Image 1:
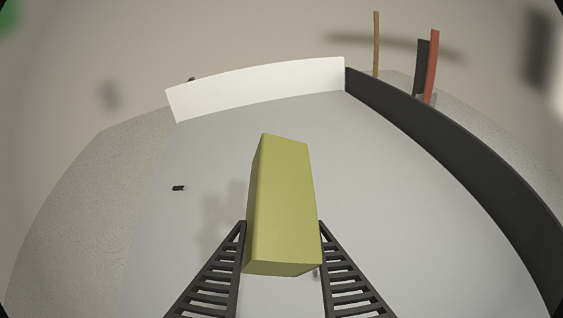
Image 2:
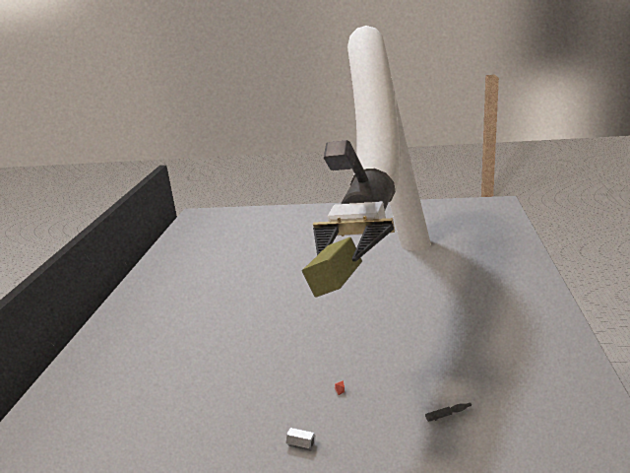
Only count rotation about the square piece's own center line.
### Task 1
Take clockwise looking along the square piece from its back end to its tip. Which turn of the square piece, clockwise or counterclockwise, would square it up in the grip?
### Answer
counterclockwise
